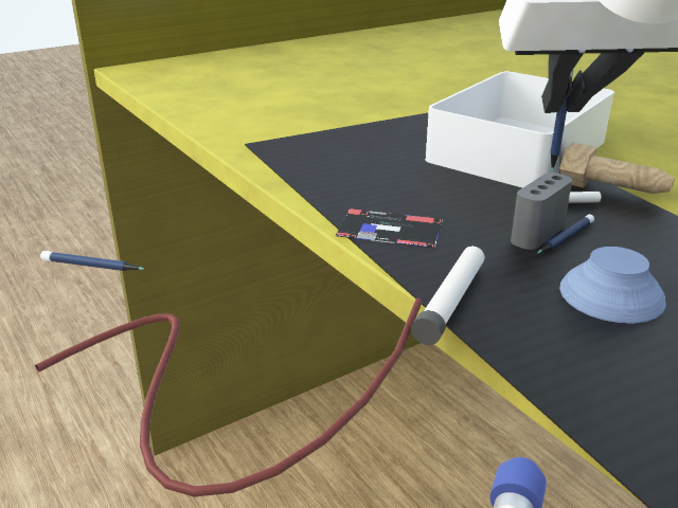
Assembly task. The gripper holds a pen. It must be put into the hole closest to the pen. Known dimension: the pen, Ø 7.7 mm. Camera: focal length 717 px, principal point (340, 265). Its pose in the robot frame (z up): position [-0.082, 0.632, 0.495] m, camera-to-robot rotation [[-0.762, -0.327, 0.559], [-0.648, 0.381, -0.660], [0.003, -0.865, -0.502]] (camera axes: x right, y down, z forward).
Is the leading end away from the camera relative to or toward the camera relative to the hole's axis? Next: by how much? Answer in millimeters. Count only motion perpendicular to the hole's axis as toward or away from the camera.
Can't tell exactly from this view: somewhere between 3 mm toward and 8 mm away. A closer look or another angle would help.
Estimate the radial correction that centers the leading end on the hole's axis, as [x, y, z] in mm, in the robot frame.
[0.0, 0.1, 0.0]
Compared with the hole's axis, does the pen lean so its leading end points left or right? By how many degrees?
0°
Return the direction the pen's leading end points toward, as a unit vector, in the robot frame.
[0.00, 0.00, -1.00]
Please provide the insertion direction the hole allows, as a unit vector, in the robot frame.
[0.00, 0.00, -1.00]
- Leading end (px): (551, 172)
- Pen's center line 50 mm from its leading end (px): (561, 114)
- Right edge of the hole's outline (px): (555, 183)
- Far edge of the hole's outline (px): (550, 180)
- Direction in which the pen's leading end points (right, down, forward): [0.00, 0.87, 0.50]
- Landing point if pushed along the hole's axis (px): (550, 182)
